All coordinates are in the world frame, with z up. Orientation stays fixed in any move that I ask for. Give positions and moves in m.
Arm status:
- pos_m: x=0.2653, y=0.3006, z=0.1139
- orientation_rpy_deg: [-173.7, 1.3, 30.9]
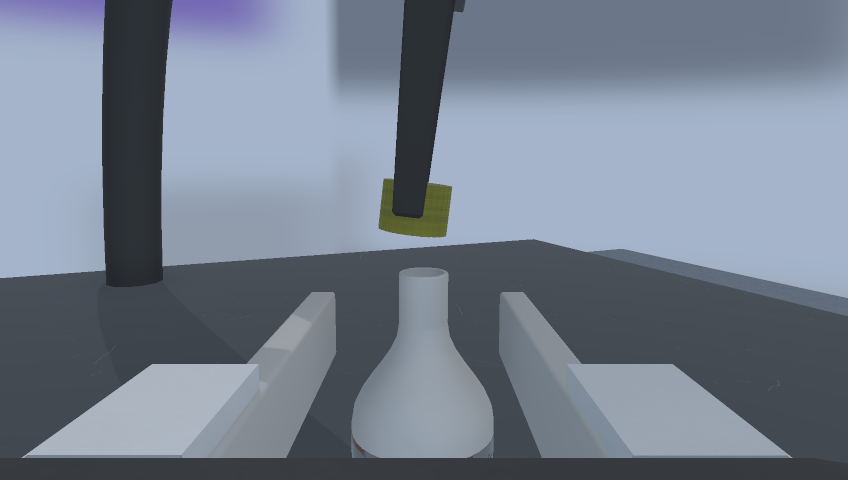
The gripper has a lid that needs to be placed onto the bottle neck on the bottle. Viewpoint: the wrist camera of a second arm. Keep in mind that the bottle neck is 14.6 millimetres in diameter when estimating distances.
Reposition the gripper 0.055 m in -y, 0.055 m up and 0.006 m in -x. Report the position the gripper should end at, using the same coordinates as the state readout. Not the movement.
x=0.2593, y=0.2456, z=0.1689
